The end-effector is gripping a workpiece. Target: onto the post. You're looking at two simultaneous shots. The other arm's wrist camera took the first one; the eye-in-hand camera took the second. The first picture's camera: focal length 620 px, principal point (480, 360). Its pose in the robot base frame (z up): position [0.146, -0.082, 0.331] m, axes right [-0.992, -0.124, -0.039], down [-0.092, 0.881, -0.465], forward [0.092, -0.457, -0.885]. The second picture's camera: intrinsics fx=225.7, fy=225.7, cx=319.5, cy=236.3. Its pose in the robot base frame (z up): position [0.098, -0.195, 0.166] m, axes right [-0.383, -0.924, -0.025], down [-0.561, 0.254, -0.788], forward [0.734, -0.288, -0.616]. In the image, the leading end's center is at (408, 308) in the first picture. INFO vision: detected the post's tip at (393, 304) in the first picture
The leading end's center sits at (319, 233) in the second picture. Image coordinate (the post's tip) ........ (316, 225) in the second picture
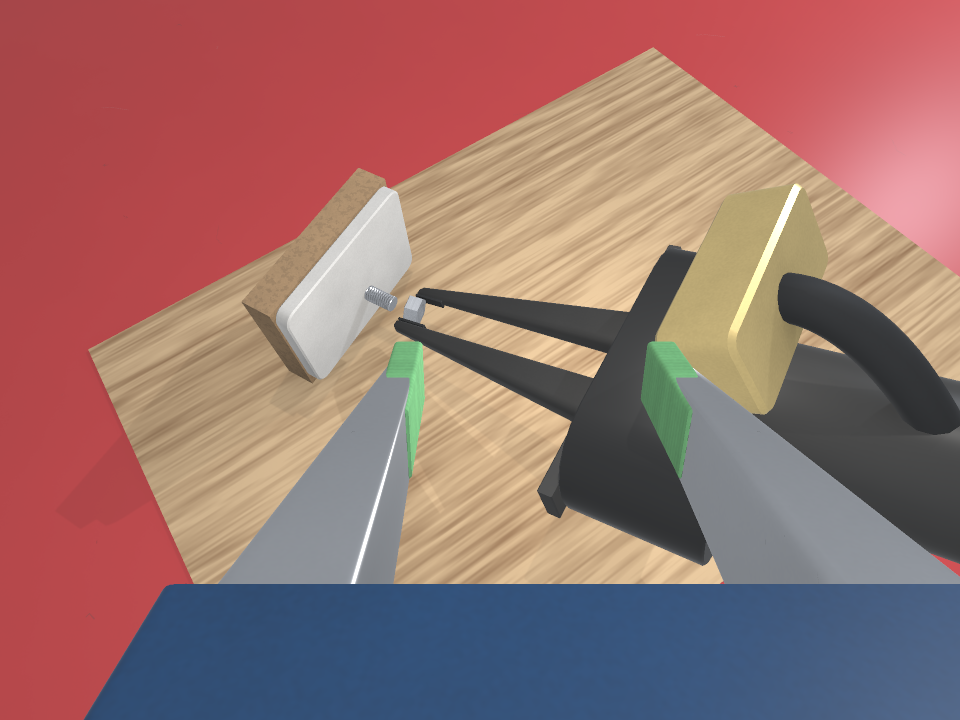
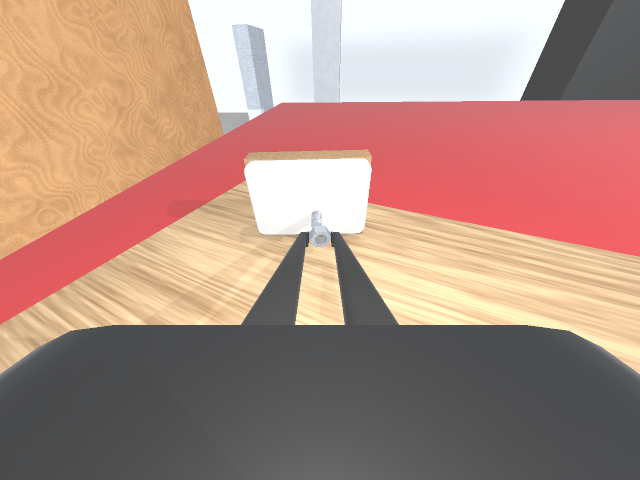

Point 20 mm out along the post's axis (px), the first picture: (427, 321)
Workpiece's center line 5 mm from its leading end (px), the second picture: (320, 237)
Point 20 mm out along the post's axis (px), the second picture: (315, 244)
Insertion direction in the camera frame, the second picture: [0.01, -0.62, 0.79]
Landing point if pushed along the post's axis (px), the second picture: (319, 226)
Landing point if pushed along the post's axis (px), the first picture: (395, 302)

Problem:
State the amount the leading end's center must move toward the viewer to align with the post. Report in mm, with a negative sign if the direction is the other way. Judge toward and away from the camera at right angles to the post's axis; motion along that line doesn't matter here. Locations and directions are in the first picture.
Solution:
1.5

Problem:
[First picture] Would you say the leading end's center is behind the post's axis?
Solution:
Yes

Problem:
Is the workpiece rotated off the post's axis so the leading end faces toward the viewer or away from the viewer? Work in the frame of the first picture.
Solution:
Toward

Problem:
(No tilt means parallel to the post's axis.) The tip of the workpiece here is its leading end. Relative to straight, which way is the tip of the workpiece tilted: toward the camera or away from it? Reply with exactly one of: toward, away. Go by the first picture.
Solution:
toward

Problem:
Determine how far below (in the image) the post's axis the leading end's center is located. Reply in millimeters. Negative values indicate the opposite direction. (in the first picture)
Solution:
-1.4

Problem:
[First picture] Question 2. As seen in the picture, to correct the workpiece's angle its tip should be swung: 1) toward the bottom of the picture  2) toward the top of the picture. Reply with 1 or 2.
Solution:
2

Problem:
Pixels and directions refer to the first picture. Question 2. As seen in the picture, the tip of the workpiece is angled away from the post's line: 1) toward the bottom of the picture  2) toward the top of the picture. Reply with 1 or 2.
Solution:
1

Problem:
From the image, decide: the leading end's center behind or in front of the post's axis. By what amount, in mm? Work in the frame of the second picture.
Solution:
Behind, 0.7 mm
